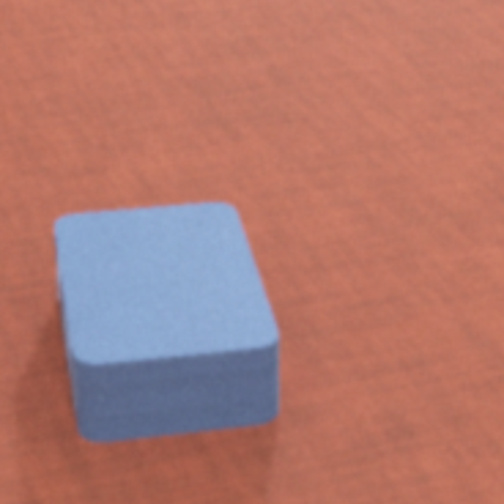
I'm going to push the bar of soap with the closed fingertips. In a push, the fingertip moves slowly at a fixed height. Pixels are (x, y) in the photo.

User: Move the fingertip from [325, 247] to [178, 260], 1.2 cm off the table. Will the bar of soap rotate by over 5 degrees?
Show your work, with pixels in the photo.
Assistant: In the photo, it goes mostly left.
The center of mass is at [162, 314].
The push's line passes above the center of mass.
Pushing left, above the center of mass, turns it counterclockwise.
Answer: Yes
